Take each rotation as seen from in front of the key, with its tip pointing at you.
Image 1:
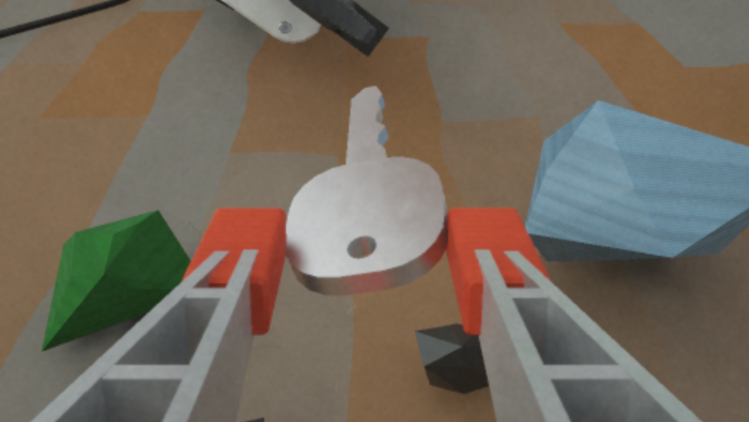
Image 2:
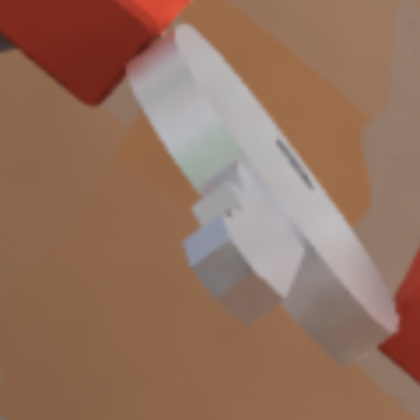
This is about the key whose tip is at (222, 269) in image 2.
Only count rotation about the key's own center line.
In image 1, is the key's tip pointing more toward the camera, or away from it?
Away
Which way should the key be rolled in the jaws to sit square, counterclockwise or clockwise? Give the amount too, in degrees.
Counterclockwise, 14°
